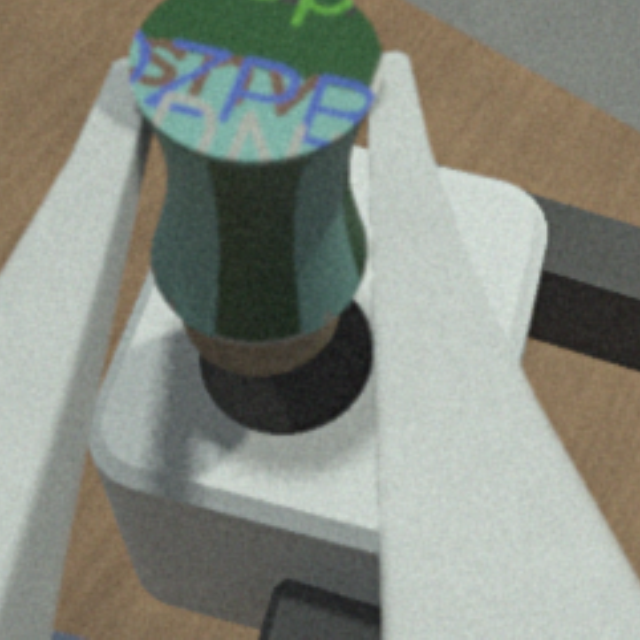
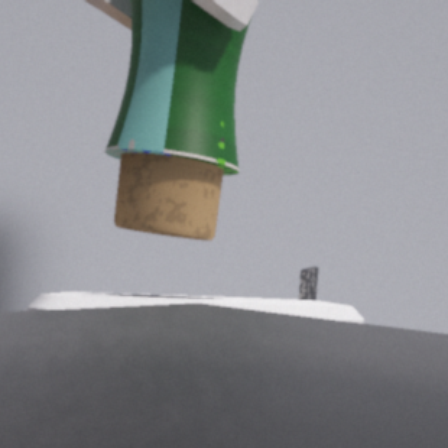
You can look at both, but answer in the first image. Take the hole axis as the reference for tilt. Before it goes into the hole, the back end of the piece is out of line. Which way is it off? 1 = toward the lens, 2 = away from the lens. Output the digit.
2

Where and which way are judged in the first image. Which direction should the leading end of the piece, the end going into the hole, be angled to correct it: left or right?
right

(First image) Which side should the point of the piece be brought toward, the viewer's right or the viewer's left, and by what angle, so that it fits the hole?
The viewer's right, 3°

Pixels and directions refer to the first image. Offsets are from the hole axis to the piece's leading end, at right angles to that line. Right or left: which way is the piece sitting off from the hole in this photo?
left

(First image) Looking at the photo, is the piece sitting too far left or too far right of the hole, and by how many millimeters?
Too far left, 2 mm

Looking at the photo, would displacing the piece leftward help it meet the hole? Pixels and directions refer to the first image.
No
